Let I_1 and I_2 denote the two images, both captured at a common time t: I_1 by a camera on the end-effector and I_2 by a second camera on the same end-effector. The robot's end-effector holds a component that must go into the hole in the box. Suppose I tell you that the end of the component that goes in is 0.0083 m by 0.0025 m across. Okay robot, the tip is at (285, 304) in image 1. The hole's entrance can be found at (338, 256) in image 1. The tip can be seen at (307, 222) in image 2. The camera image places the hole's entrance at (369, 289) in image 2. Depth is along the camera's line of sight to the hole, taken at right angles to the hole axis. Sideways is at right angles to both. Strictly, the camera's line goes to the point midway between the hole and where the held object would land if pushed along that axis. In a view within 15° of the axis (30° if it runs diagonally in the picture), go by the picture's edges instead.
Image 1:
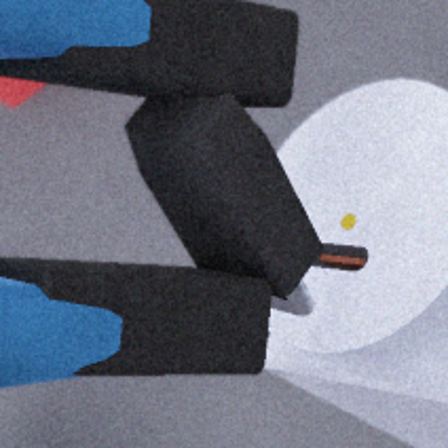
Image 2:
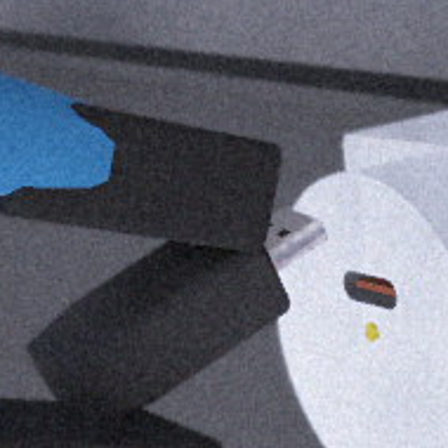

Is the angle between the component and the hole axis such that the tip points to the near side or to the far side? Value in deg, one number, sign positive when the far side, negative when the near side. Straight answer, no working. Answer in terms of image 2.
-13

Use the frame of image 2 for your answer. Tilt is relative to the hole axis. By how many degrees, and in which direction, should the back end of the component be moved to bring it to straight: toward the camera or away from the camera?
13°, toward the camera

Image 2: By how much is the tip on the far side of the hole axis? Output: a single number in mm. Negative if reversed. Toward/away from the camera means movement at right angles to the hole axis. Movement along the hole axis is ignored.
-1.9

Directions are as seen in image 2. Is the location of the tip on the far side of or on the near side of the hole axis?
Near side
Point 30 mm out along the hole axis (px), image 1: (167, 145)
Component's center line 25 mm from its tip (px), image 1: (195, 143)
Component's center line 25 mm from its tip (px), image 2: (95, 363)
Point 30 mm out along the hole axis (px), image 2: (106, 365)
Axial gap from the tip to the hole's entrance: 6.3 mm
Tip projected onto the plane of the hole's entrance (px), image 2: (359, 208)
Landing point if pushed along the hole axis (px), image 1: (318, 323)
